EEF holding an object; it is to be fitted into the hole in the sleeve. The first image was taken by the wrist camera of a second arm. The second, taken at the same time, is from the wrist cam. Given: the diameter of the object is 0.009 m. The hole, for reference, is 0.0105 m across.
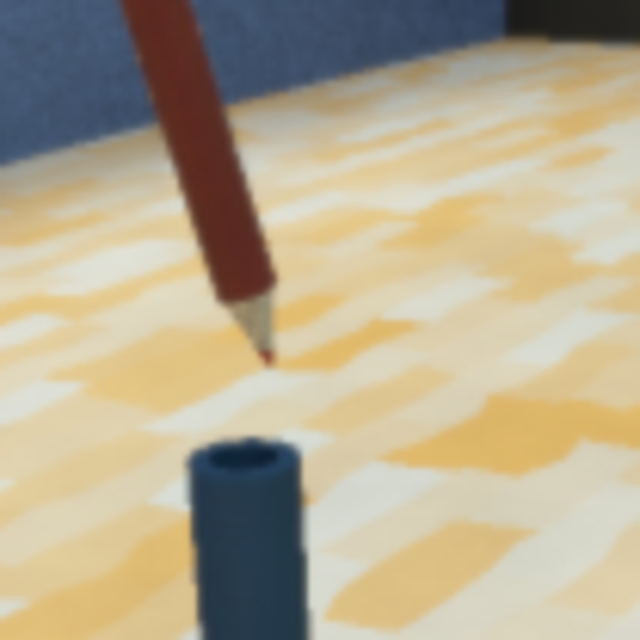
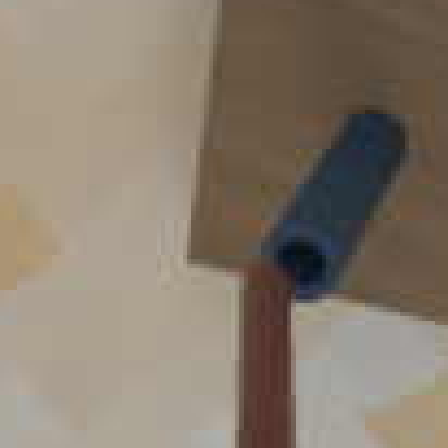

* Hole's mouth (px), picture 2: [300, 263]
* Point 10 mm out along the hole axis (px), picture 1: [239, 392]
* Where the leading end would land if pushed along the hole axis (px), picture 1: [277, 469]
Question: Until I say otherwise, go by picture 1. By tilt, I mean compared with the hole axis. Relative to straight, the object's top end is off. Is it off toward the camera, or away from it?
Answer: toward
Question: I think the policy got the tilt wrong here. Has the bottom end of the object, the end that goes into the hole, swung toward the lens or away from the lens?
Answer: away
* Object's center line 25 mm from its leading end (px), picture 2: [265, 312]
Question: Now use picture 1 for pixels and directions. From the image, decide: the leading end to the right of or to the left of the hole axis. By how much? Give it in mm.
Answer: 4.8 mm right
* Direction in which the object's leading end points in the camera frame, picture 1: [0.27, 0.85, 0.45]
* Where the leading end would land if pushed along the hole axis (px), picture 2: [284, 230]
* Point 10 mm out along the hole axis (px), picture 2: [289, 282]
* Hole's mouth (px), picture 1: [243, 457]
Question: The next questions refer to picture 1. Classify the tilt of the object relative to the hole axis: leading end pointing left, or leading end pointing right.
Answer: Right
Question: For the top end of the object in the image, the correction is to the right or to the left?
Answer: right
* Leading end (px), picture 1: [271, 366]
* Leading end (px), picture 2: [265, 258]
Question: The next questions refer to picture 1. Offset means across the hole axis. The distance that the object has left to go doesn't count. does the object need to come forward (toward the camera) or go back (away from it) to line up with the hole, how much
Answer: back, 5.8 mm
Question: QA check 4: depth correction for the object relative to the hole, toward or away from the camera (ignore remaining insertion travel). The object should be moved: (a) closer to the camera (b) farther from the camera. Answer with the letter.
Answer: b
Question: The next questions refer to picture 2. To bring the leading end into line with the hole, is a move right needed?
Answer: Yes
